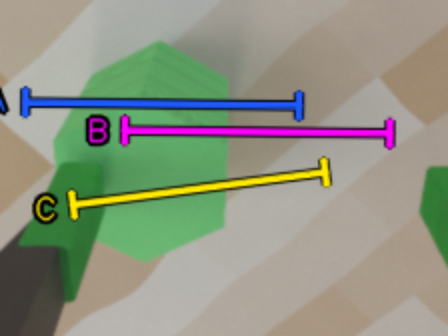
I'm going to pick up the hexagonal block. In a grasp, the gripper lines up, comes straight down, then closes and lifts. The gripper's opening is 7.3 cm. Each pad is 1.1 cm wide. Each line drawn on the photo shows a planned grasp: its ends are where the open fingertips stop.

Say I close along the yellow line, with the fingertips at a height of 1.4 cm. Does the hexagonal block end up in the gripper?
No
